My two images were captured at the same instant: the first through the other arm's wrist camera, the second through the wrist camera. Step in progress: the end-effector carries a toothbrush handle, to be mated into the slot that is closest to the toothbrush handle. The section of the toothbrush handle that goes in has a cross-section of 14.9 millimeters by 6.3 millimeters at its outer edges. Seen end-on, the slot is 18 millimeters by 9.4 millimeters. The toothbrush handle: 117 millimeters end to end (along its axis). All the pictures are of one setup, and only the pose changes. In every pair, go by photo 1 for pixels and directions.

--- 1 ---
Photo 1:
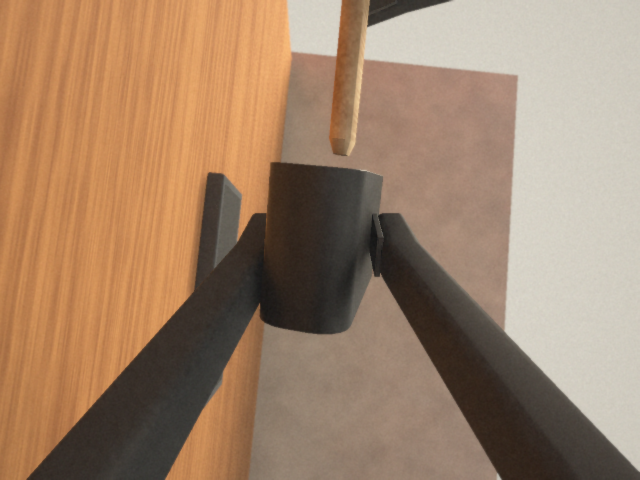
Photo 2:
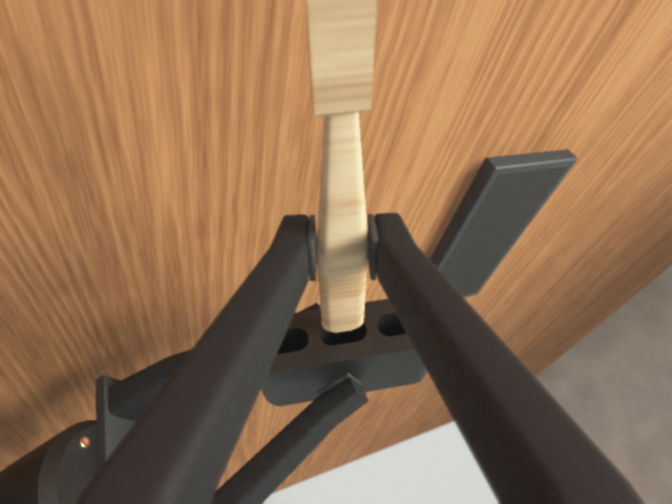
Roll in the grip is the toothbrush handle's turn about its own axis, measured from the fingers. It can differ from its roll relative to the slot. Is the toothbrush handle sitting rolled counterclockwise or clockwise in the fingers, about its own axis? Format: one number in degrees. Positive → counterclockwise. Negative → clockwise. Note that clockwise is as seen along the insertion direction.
8.3

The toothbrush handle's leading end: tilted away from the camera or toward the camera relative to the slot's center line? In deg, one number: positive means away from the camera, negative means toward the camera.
0.1
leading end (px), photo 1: [341, 154]
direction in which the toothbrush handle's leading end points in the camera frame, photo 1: [-0.09, 0.98, 0.15]

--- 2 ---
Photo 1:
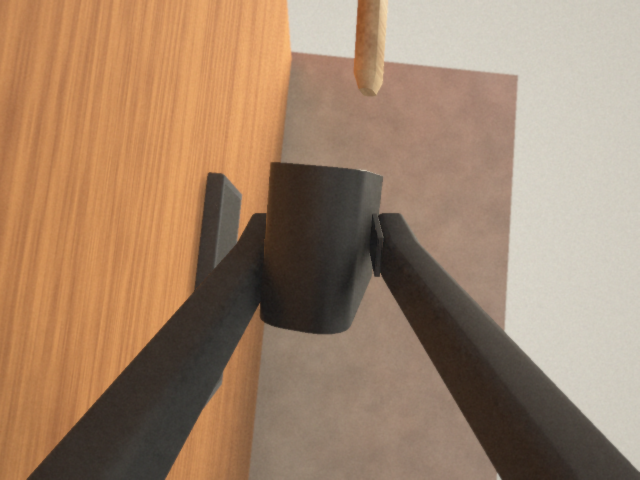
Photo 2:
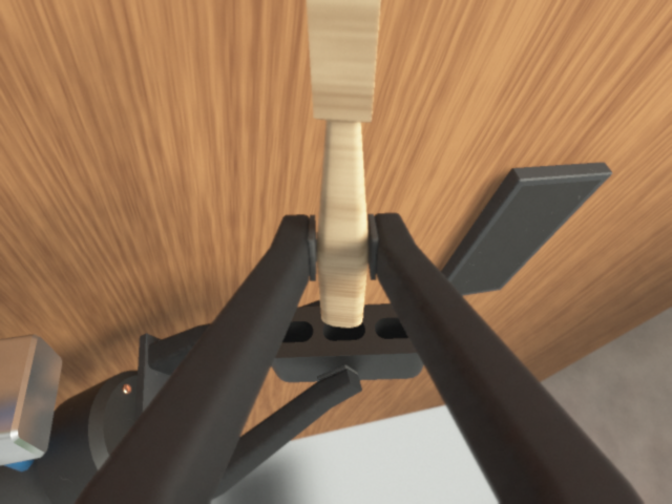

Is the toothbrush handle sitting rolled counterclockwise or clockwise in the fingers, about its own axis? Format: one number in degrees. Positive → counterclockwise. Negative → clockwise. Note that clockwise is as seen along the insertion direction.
-7.4

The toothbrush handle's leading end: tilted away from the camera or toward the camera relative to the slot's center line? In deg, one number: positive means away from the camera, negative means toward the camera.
-3.2
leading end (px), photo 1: [367, 92]
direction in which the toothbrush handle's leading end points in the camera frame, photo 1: [-0.05, 0.99, 0.10]
